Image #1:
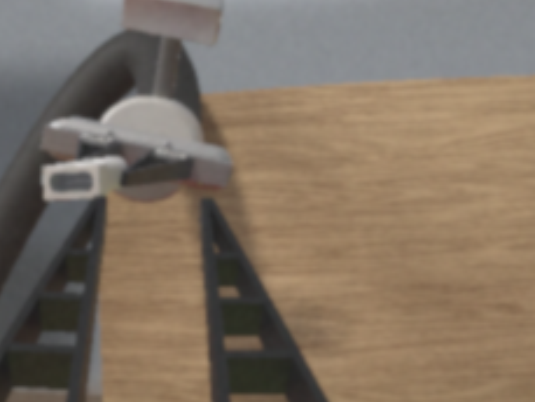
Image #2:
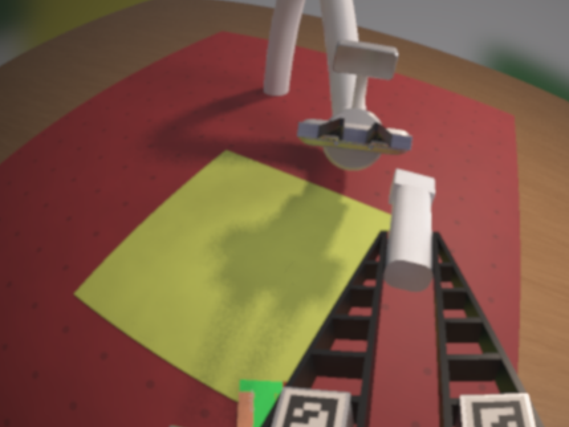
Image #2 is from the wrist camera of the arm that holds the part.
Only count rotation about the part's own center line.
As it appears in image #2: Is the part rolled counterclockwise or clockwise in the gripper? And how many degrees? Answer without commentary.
clockwise, 15°

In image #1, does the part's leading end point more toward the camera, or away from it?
toward

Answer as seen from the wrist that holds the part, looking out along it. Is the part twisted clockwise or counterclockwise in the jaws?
clockwise

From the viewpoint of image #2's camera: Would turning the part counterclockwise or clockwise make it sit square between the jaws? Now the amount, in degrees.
counterclockwise, 15°

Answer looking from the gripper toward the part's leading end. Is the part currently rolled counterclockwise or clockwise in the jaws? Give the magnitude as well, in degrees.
clockwise, 15°
